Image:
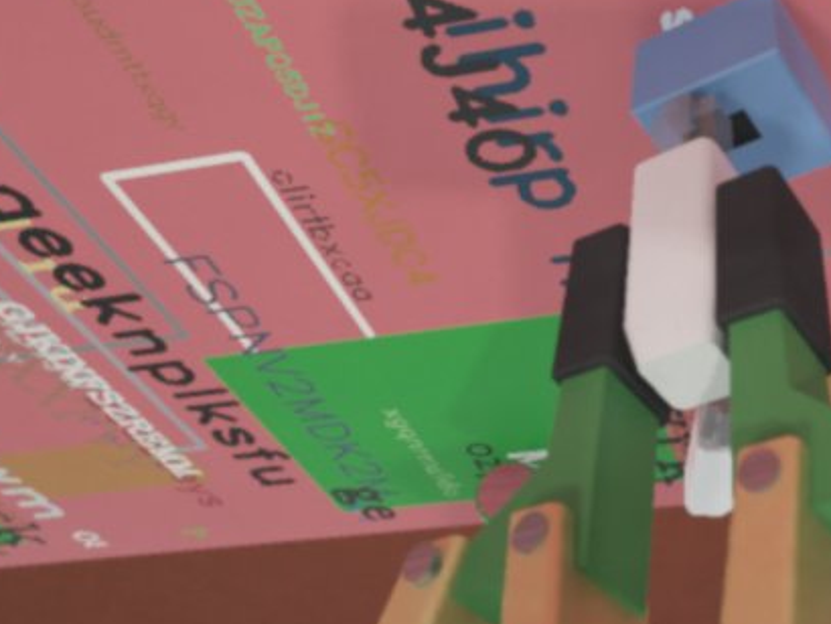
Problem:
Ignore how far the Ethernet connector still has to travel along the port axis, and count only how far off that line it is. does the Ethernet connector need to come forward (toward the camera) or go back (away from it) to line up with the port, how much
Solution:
back, 6.4 mm

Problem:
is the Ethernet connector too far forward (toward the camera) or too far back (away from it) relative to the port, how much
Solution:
too far forward, 6.4 mm

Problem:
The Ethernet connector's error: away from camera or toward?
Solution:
Toward the camera.

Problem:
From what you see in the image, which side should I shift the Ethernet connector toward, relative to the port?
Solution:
The right

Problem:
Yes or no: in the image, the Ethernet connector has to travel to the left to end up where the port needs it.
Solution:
No

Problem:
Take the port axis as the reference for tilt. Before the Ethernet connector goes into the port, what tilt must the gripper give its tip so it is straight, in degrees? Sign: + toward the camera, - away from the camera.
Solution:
+2°

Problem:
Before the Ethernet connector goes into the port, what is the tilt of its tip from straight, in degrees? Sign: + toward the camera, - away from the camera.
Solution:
-2°
